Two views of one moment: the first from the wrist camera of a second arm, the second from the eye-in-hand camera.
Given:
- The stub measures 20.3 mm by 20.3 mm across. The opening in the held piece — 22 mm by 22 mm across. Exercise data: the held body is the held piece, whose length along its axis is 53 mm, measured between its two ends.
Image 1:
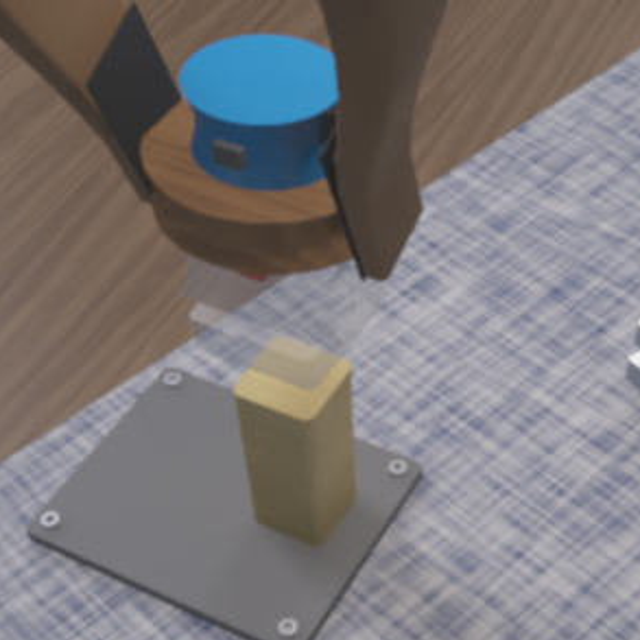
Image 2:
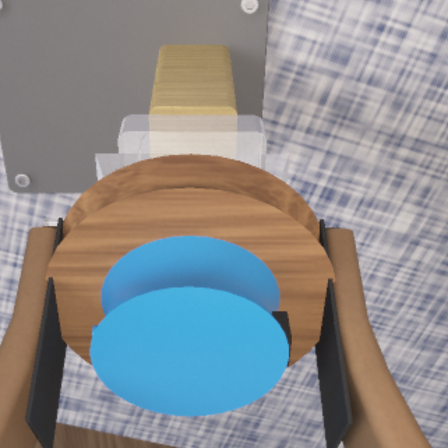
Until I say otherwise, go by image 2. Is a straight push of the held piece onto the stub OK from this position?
Yes. It's lined up and straight, so guide it straight on.

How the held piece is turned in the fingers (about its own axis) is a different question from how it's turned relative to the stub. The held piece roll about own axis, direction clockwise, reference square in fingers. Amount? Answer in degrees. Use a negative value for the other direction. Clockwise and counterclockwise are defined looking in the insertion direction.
0.0
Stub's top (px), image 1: (292, 377)
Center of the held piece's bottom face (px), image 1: (287, 326)
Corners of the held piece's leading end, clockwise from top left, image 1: (264, 265), (381, 305), (313, 394), (191, 348)
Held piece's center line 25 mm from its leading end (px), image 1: (277, 223)
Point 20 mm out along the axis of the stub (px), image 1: (285, 304)
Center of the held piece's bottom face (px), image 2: (192, 176)
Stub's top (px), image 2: (193, 146)
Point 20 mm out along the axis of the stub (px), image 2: (192, 190)
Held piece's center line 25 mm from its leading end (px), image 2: (191, 243)
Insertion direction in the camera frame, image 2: [0.01, -0.53, 0.85]
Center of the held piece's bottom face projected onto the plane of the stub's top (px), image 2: (193, 146)
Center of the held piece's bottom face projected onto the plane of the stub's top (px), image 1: (292, 377)
